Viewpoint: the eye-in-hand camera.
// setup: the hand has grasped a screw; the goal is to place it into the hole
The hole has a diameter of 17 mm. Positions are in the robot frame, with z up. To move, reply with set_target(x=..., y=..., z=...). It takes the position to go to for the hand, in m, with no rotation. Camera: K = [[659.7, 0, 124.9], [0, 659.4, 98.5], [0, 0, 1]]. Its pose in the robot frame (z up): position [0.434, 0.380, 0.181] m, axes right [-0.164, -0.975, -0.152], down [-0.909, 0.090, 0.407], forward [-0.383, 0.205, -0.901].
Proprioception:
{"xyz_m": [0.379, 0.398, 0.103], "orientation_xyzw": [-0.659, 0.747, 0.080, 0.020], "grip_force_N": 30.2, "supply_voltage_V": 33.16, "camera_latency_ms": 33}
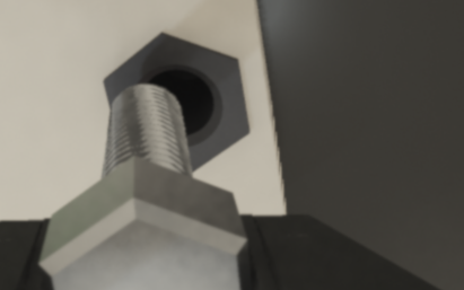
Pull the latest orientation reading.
[-0.659, 0.747, 0.080, 0.020]

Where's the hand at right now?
[0.379, 0.398, 0.103]

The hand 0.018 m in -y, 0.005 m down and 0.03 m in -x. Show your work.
Now at [0.379, 0.398, 0.103]
Move by [-0.030, -0.018, -0.005]
x: 0.379 - 0.030 = 0.349
y: 0.398 - 0.018 = 0.380
z: 0.103 - 0.005 = 0.098
Answer: set_target(x=0.349, y=0.380, z=0.098)
